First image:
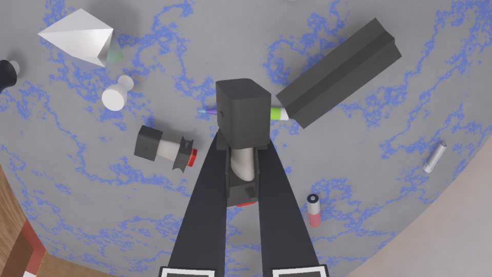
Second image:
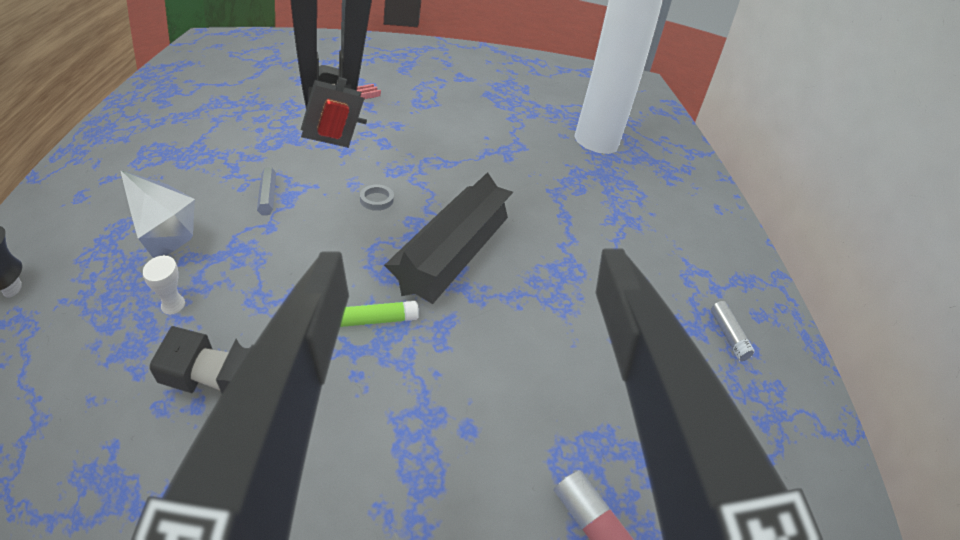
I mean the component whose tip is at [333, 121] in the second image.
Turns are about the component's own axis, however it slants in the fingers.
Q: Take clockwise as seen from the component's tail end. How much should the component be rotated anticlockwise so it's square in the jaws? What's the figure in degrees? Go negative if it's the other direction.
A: -18
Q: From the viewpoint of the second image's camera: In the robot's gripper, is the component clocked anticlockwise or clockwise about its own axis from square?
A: clockwise
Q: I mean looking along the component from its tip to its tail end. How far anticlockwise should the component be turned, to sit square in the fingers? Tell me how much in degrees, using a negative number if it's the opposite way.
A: 18
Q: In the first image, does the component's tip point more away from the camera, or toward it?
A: away
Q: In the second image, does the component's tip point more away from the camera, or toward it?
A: toward
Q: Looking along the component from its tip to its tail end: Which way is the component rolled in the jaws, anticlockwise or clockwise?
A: clockwise
